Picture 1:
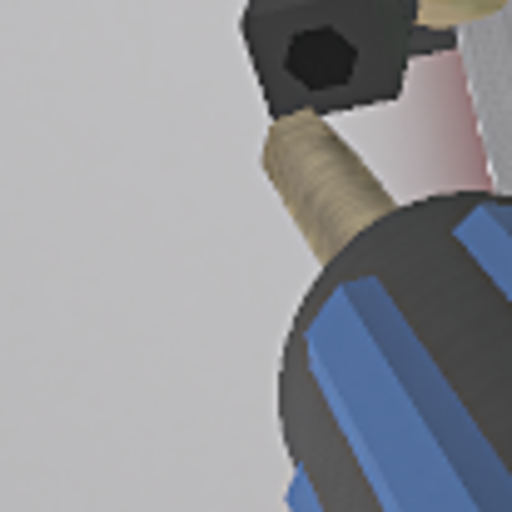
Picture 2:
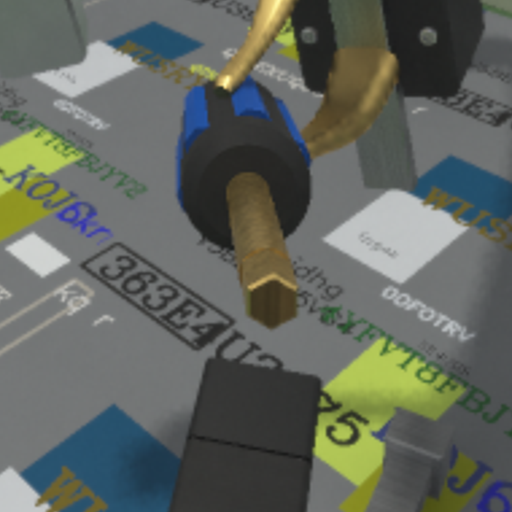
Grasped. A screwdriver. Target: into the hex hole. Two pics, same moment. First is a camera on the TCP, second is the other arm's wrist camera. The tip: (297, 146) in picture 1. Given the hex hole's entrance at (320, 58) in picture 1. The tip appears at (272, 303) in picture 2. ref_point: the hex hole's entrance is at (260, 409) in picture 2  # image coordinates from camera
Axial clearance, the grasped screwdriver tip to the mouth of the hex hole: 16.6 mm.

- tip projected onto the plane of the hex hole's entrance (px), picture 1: (325, 49)
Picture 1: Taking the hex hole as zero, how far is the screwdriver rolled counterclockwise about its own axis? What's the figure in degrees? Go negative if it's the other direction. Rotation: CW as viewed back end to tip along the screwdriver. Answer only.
-2.3
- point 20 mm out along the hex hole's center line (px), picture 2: (284, 280)
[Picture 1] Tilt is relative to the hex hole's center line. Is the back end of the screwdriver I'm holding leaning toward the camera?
Yes.
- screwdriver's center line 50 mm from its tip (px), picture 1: (439, 350)
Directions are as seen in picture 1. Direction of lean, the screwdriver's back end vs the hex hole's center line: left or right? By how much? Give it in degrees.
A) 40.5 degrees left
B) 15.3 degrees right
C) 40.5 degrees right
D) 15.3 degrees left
B
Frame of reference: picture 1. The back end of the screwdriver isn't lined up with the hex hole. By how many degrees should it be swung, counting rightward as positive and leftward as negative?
-15.3°
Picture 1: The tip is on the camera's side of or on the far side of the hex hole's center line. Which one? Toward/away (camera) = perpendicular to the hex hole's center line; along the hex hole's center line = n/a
camera's side
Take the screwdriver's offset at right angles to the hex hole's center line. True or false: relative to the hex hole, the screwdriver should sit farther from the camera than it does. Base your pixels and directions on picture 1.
True
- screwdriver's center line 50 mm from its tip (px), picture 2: (247, 192)
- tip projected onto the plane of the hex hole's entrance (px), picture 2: (251, 412)
